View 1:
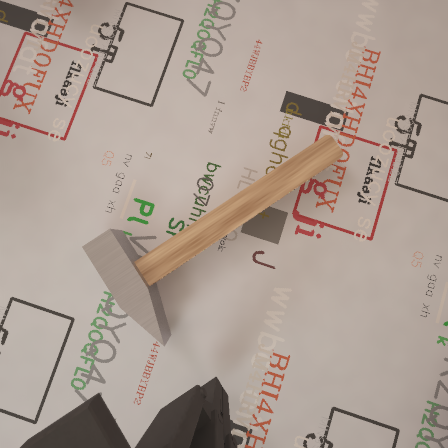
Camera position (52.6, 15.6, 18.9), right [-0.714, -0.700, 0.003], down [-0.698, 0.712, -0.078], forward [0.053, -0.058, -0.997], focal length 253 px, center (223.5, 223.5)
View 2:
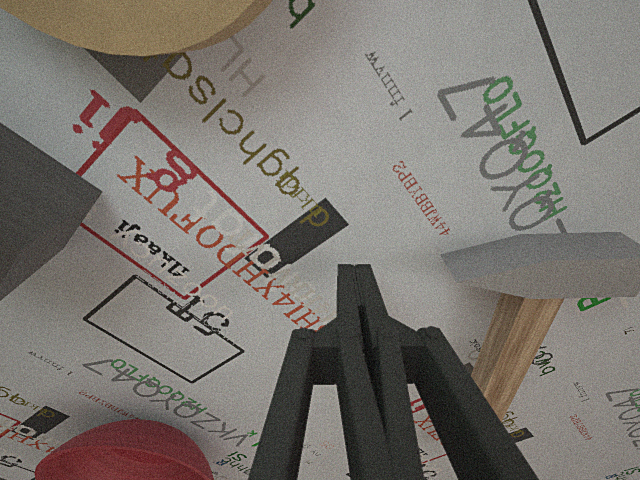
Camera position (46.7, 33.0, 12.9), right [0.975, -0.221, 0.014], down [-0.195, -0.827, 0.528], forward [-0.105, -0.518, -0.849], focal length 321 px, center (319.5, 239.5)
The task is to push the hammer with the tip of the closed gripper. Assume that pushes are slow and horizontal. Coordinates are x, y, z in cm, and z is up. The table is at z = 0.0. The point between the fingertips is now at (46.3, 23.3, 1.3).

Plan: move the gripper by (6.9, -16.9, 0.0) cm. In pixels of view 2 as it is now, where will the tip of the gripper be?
(487, 443)

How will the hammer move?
It slides, and turns counterclockwise by about 10° (seen from above).
